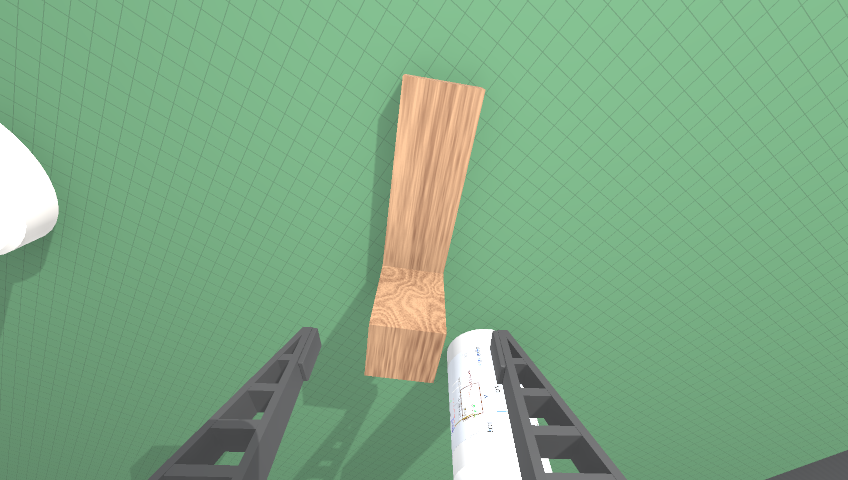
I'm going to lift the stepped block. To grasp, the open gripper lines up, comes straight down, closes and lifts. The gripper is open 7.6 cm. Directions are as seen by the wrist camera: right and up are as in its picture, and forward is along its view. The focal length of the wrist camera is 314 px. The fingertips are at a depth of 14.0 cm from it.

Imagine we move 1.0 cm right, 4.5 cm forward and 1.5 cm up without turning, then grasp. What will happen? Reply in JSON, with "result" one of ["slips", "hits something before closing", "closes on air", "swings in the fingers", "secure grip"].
{"result": "secure grip"}

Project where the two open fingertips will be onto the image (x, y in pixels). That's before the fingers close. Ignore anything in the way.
[362, 287] and [491, 289]

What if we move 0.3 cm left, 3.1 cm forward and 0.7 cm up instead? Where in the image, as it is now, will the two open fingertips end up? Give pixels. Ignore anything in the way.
[333, 306] and [472, 308]

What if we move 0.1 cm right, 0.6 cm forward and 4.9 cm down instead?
[325, 438] and [489, 442]

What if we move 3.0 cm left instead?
[252, 336] and [423, 339]

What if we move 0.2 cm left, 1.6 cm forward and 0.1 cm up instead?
[327, 323] and [479, 325]

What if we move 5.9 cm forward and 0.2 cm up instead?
[350, 305] and [471, 307]

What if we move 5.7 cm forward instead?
[349, 308] and [471, 310]

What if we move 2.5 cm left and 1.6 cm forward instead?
[280, 326] and [433, 329]
